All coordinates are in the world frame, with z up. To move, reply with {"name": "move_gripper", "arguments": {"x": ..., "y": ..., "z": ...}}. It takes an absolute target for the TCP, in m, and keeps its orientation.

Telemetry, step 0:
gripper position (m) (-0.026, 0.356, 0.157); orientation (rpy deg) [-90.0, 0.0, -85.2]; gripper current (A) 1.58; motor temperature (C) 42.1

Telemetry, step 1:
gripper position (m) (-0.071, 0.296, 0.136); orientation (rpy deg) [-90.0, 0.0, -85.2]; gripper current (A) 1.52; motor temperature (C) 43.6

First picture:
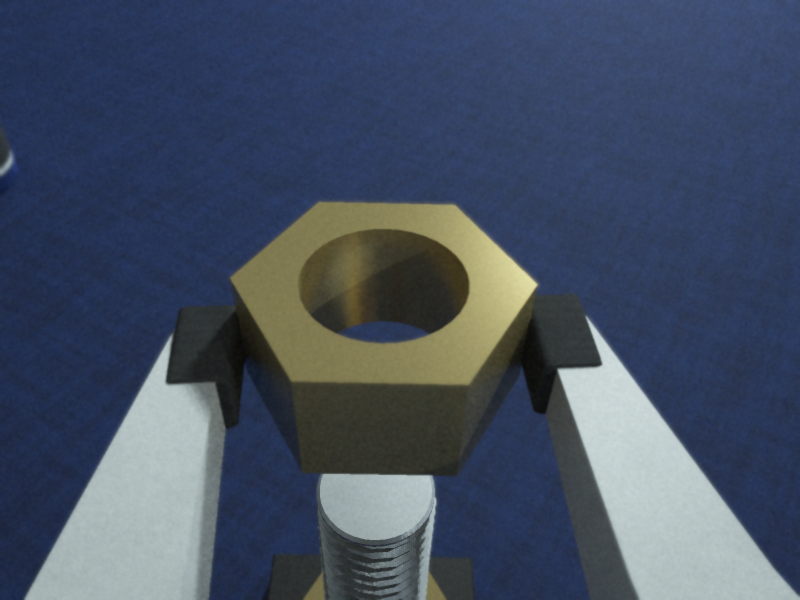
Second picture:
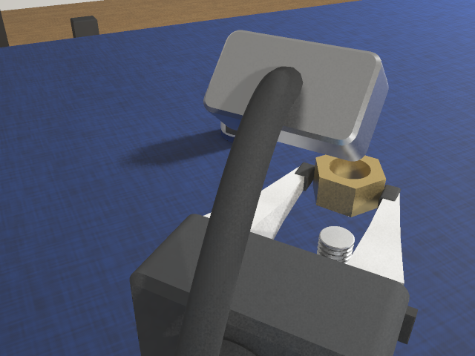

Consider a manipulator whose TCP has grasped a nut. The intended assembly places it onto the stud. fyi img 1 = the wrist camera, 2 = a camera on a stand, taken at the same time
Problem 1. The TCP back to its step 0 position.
{"name": "move_gripper", "arguments": {"x": -0.026, "y": 0.356, "z": 0.157}}
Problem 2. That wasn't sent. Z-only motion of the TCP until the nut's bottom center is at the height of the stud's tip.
{"name": "move_gripper", "arguments": {"x": -0.071, "y": 0.296, "z": 0.103}}
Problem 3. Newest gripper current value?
1.52 A
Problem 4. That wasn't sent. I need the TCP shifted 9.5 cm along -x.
{"name": "move_gripper", "arguments": {"x": -0.166, "y": 0.296, "z": 0.136}}
